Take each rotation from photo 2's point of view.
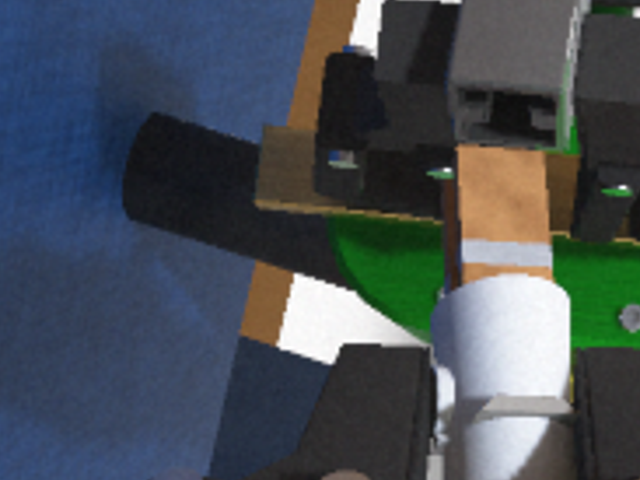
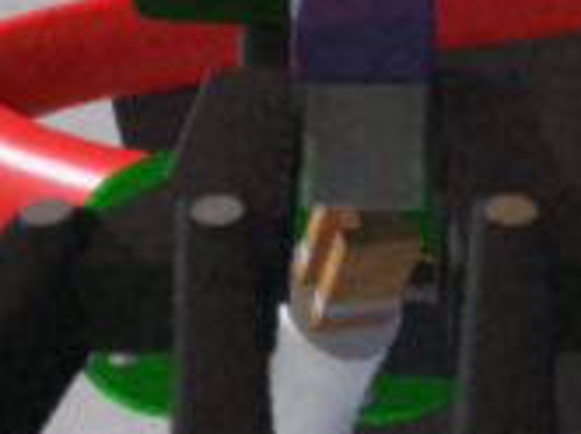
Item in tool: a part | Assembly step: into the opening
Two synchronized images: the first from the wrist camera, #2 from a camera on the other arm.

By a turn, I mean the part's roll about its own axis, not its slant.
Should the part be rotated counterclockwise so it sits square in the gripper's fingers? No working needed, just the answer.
No

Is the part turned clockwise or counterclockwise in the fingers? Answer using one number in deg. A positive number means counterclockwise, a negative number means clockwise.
13
